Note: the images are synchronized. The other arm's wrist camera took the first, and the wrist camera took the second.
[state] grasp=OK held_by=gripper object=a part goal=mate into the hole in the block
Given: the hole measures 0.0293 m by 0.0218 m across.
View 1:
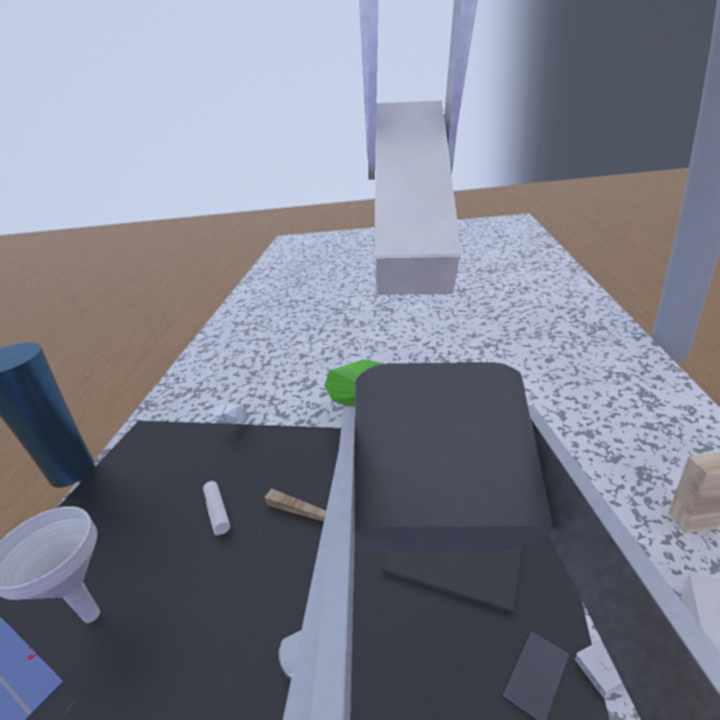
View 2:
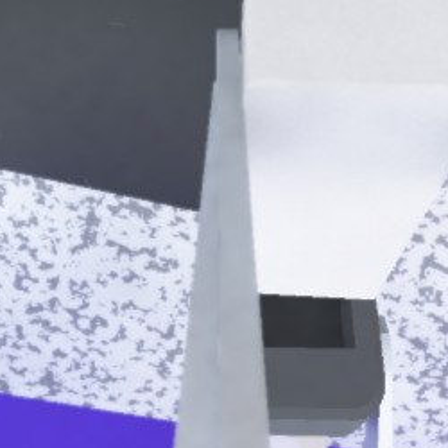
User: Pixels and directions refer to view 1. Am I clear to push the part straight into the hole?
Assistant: Not yet. Turn the part 2.0° counterclockwise, as seen from its tail end. Then push it straight in.
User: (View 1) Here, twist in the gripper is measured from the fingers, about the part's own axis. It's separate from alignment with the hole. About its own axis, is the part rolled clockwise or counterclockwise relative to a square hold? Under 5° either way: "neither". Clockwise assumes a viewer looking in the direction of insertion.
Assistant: neither
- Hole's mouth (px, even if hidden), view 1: x=427, y=402
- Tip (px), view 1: x=416, y=276
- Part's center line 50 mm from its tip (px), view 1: x=410, y=178
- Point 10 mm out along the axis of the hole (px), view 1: x=424, y=371
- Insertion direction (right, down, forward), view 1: [0.00, 0.87, -0.49]
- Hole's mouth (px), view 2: x=290, y=298
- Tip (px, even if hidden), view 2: x=300, y=244
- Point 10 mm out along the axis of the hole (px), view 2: x=292, y=288
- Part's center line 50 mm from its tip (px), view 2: x=328, y=140
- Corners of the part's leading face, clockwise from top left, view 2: x=236, y=195, x=362, y=201, x=369, y=296, x=235, y=289
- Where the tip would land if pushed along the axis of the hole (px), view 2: x=289, y=298
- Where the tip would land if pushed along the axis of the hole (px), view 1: x=426, y=402
